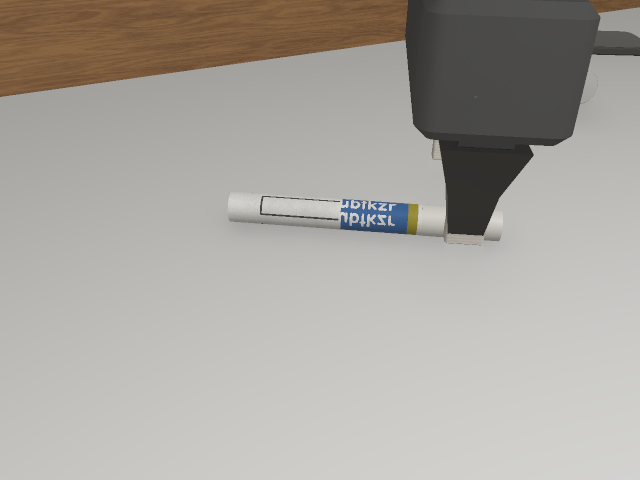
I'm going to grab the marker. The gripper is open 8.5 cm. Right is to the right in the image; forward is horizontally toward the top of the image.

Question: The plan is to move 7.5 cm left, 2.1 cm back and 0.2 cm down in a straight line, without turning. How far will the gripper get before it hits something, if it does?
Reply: All the way
